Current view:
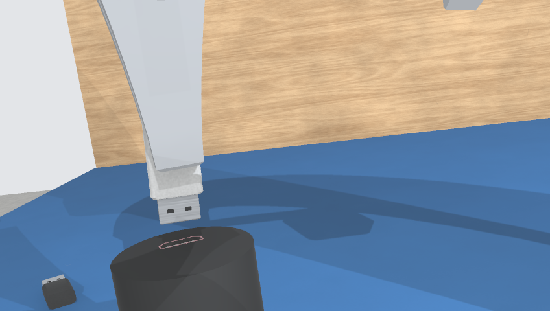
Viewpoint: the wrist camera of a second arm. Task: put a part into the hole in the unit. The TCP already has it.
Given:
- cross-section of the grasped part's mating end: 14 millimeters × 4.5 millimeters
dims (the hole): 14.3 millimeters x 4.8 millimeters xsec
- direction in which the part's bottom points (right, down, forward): [0.10, 0.99, 0.09]
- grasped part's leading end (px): x=180, y=220
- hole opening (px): x=180, y=241
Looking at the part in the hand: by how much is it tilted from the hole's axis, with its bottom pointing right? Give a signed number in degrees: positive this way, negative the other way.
-3.1
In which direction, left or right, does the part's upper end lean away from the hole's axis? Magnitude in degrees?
3.1° right
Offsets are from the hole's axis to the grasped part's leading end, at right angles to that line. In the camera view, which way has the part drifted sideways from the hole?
To the right
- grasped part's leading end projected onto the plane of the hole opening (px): x=183, y=241
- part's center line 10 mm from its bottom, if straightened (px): x=175, y=193
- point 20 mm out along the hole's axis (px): x=171, y=187
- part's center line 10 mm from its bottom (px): x=176, y=192
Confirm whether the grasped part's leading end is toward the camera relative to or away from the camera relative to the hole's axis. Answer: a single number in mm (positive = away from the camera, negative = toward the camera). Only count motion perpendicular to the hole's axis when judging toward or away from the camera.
0.1
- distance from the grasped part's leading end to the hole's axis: 1.1 mm
